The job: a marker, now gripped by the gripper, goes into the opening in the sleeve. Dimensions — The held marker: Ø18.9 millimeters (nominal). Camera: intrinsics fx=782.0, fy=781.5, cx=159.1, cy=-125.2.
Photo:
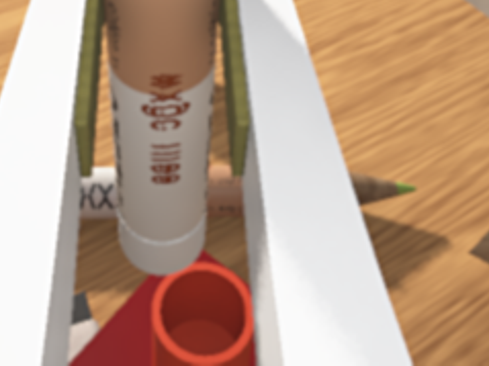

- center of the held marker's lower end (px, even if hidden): [162, 233]
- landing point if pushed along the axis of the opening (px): [161, 296]
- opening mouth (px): [203, 310]
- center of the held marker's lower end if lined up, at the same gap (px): [206, 248]

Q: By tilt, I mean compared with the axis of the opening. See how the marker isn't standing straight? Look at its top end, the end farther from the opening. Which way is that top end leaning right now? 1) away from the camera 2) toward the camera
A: 2

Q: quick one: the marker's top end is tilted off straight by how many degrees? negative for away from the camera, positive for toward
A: +6.5°
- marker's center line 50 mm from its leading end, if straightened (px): [162, 70]

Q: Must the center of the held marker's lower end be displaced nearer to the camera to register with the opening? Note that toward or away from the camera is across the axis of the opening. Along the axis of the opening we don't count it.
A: yes
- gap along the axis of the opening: 24 mm
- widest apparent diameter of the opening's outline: 89 px
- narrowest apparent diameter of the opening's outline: 84 px
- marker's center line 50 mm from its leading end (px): [161, 94]
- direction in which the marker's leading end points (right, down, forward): [0.00, 0.79, 0.61]
